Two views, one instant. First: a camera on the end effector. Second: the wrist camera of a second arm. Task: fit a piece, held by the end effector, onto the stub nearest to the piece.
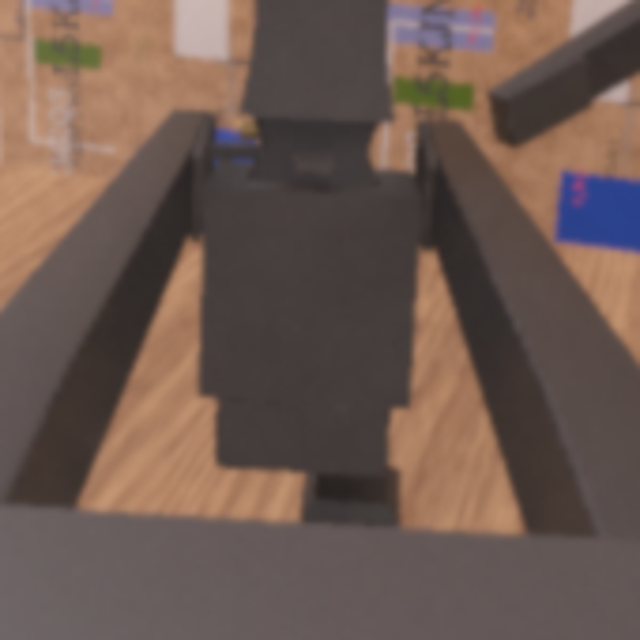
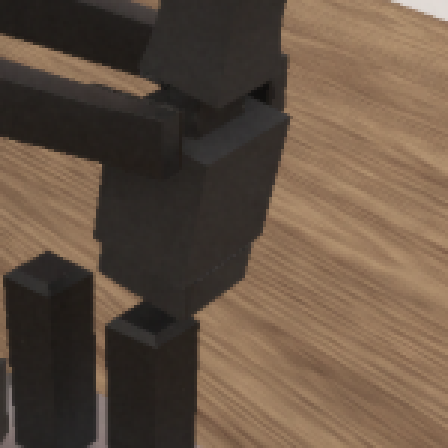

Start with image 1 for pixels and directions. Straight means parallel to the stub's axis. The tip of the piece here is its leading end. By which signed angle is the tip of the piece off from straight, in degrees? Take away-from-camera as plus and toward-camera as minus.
-10°

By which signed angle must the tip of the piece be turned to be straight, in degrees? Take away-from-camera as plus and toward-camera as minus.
+10°

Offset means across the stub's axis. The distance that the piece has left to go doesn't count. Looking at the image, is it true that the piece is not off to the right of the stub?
Yes

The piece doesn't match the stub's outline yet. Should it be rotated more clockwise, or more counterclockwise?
It should be rotated more clockwise.

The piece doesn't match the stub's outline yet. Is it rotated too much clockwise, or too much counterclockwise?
It's rotated too much counterclockwise.

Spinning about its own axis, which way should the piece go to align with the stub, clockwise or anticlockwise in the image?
It should go clockwise.
